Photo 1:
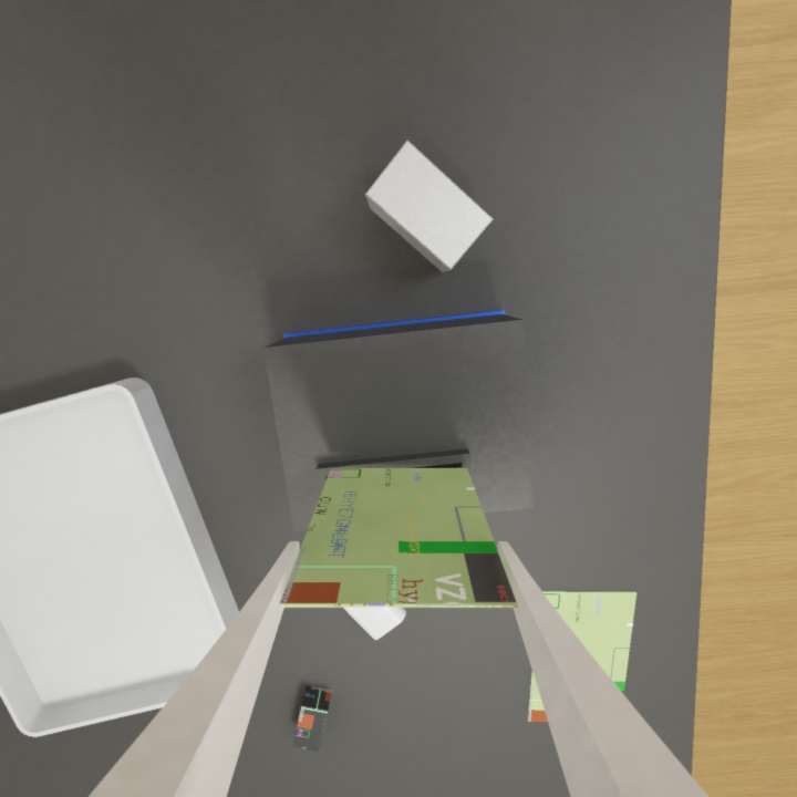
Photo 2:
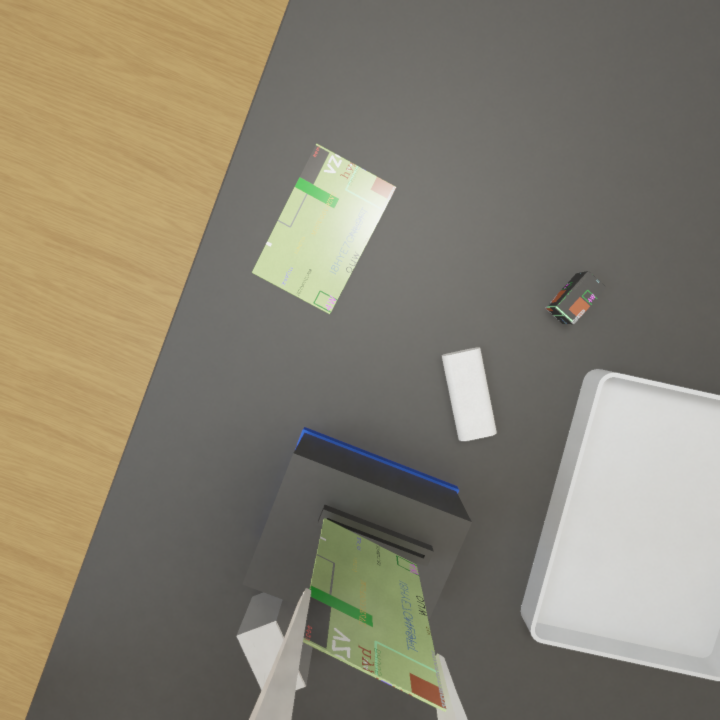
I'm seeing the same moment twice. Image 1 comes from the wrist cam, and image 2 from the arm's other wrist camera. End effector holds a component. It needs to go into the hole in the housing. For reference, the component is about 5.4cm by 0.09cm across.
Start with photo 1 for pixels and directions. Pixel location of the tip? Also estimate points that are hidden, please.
[399, 469]

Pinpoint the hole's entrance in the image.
[393, 471]

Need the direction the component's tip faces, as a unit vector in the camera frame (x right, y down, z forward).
[0.00, -0.22, 0.98]

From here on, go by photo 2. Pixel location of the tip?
[370, 542]

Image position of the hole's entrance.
[375, 538]

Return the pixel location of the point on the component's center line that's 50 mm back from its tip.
[371, 604]

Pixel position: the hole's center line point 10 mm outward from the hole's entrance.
[376, 548]

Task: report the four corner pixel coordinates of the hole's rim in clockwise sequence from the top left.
[327, 518], [424, 555], [423, 558], [326, 521]

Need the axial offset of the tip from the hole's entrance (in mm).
2.3 mm

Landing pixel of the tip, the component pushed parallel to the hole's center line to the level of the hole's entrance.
[370, 539]

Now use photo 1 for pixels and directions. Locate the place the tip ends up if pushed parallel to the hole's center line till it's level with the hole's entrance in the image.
[399, 467]

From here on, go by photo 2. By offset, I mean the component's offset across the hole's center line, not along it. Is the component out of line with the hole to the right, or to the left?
left

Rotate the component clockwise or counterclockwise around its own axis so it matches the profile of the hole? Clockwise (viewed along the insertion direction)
Counterclockwise

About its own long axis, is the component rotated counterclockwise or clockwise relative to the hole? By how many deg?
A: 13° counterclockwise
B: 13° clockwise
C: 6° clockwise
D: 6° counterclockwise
C

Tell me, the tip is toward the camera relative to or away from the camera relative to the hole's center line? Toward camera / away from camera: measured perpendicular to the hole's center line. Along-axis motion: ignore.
Away

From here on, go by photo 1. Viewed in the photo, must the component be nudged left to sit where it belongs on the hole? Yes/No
Yes

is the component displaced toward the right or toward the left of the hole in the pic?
toward the right

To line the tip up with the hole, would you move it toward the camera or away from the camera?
Away
